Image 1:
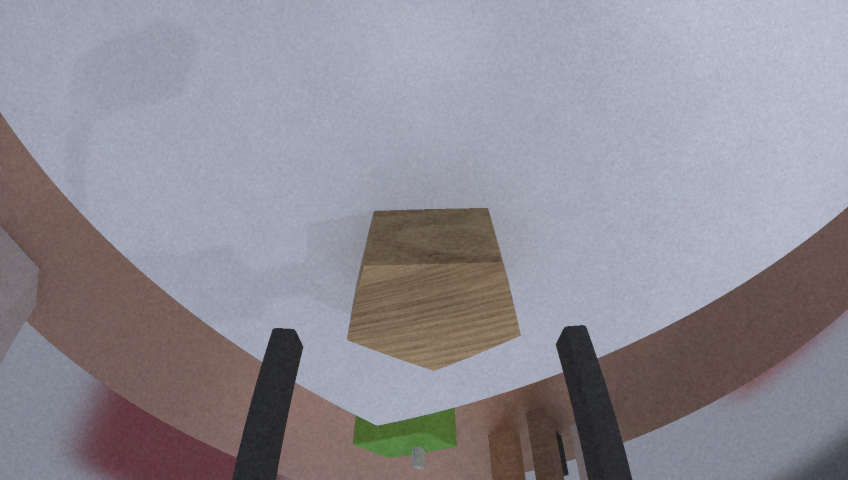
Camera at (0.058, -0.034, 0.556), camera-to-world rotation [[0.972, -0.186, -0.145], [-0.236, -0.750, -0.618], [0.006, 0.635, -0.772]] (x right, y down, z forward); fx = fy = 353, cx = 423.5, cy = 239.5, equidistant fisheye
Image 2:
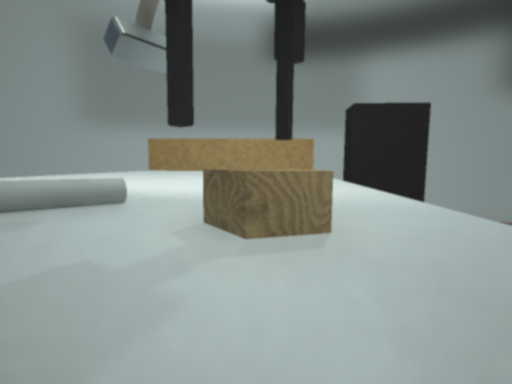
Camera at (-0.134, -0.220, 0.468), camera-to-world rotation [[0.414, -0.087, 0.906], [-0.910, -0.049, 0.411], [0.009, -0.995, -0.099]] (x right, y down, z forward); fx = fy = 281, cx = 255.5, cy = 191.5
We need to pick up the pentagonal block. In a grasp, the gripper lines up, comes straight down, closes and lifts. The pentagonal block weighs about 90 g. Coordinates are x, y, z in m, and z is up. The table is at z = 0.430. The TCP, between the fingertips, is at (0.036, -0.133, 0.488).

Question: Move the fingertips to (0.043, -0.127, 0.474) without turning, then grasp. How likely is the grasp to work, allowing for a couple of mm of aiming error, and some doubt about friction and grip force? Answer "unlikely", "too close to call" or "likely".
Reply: unlikely

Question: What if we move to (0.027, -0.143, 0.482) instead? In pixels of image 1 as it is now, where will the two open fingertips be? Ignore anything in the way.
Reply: (294, 342) and (529, 342)

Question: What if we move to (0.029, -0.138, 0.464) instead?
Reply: (303, 300) and (525, 299)

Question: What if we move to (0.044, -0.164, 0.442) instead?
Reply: (365, 296) and (547, 293)
